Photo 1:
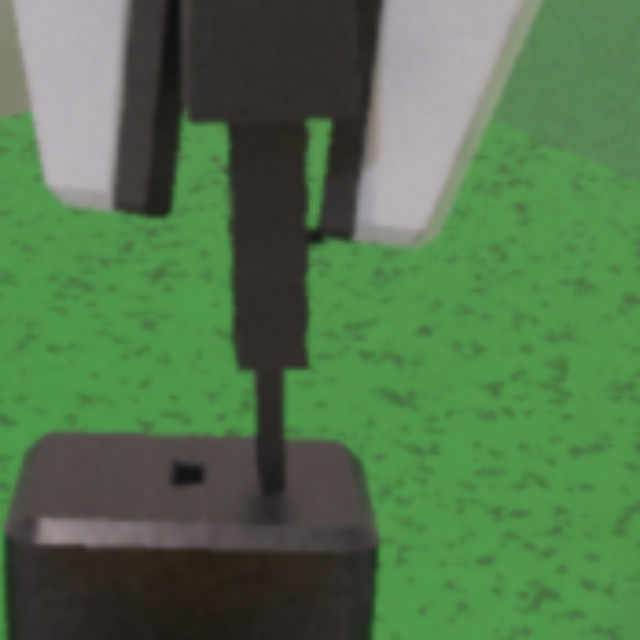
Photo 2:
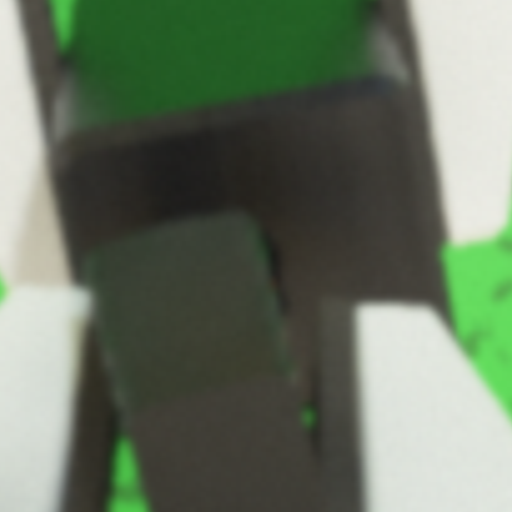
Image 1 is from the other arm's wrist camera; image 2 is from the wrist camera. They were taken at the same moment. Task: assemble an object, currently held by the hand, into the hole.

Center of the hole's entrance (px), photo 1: [188, 472]
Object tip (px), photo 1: [271, 481]
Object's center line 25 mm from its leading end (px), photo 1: [264, 38]
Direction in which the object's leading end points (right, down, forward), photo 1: [0.03, 0.87, 0.50]
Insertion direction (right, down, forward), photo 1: [-0.03, 0.89, 0.45]
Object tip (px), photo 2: [172, 258]
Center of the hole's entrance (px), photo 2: [264, 277]
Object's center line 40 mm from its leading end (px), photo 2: [223, 455]
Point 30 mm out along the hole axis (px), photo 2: [288, 454]
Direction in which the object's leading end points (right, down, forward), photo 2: [-0.09, -0.24, 0.97]
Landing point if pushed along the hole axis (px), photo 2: [172, 257]
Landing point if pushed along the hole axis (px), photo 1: [271, 486]
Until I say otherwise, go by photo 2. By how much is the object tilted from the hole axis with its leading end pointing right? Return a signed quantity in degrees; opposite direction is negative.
-3
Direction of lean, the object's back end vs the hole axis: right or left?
Right
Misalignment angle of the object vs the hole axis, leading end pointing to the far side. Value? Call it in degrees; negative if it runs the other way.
3
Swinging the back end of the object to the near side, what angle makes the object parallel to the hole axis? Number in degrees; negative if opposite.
-3
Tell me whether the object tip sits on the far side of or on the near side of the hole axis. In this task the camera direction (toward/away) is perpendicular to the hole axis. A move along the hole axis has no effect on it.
Near side
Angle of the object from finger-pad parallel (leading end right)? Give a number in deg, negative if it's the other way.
-5
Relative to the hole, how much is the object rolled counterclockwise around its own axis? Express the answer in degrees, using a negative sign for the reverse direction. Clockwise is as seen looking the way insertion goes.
3
